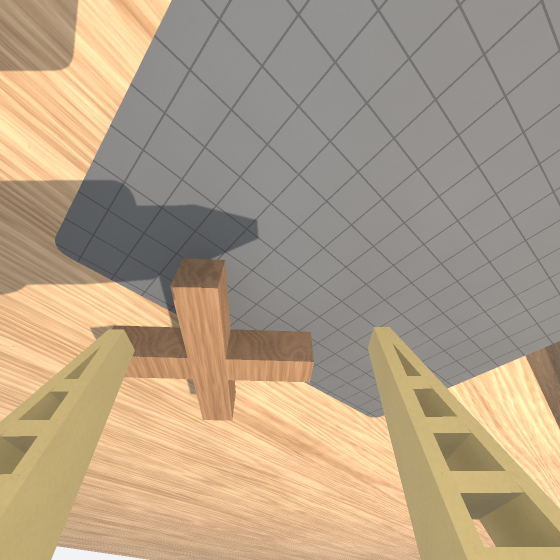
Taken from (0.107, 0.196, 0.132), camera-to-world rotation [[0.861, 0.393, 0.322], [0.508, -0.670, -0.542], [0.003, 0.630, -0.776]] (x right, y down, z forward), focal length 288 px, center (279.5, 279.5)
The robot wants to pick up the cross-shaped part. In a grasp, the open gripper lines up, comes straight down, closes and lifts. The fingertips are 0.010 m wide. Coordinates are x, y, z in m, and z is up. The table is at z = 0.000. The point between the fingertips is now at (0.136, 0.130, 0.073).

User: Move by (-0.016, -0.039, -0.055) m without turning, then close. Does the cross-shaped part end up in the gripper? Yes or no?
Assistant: Yes

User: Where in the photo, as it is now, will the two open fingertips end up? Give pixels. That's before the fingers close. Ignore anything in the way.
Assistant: (124, 288) and (270, 286)
